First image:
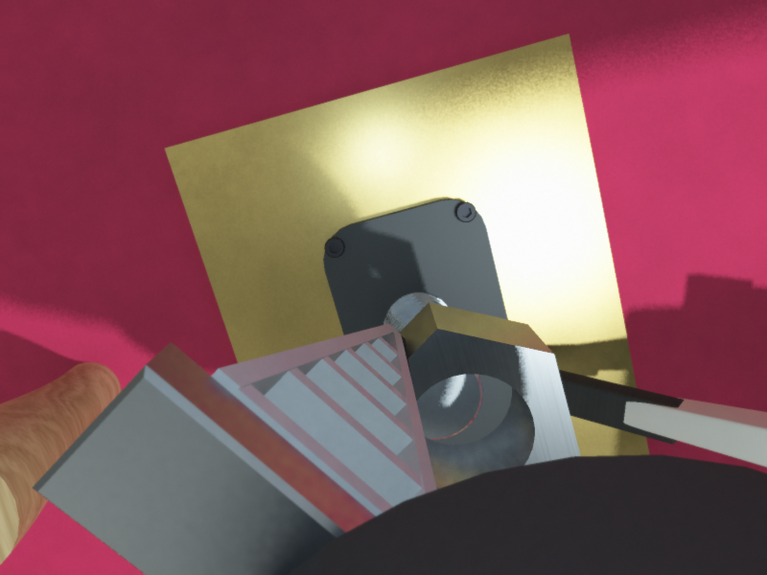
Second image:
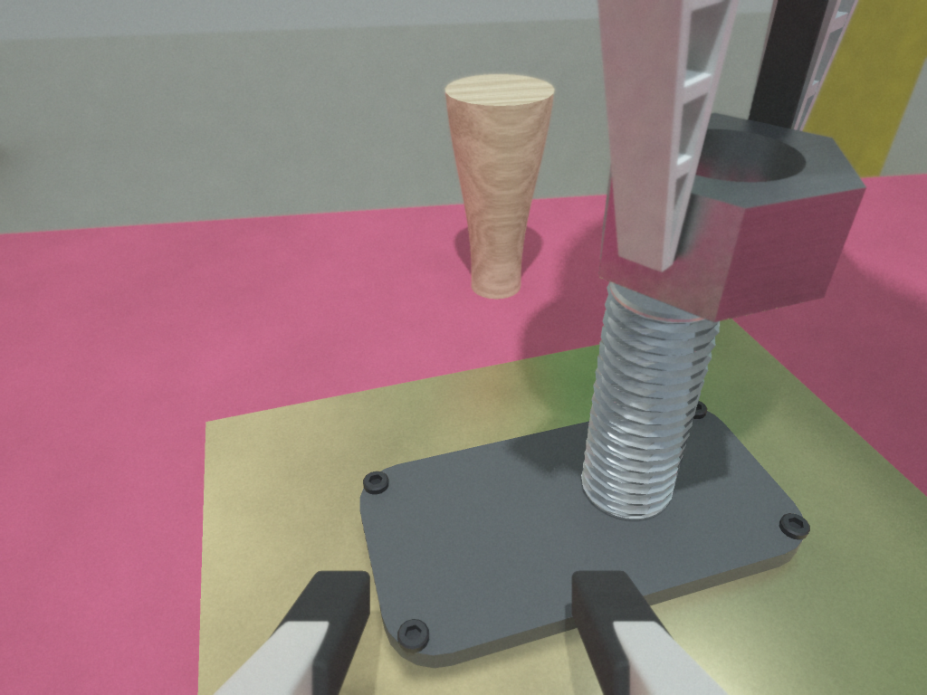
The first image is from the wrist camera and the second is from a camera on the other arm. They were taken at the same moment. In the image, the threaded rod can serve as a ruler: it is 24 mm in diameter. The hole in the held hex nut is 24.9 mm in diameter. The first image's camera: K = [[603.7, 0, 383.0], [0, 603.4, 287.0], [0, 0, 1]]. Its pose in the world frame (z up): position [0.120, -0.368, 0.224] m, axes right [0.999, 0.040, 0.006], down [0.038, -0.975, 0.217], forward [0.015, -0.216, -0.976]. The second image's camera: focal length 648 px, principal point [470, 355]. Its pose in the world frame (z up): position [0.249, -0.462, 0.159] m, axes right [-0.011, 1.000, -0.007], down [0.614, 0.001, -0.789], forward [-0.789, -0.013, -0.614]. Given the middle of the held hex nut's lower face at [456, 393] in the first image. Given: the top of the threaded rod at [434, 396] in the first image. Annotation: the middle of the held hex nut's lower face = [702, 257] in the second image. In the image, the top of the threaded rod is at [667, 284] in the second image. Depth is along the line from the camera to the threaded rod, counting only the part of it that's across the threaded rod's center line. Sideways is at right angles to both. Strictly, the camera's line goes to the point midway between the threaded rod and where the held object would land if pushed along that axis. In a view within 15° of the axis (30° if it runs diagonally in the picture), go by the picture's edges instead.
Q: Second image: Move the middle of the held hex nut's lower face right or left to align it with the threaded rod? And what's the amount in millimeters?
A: 5.3 mm left
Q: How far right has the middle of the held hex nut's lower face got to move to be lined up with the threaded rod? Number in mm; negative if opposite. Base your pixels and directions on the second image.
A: -5.3
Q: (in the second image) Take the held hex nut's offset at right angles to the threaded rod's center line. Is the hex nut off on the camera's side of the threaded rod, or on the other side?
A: the camera's side
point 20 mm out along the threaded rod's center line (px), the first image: [443, 434]
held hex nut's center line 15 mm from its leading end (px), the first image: [465, 423]
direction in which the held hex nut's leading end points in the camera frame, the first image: [-0.01, -0.22, 0.98]
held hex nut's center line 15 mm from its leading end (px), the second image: [720, 183]
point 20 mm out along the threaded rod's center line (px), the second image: [687, 192]
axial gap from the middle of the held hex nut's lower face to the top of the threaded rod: 8.4 mm
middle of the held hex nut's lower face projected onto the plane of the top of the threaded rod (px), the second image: [693, 295]
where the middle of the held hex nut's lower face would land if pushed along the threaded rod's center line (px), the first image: [452, 380]
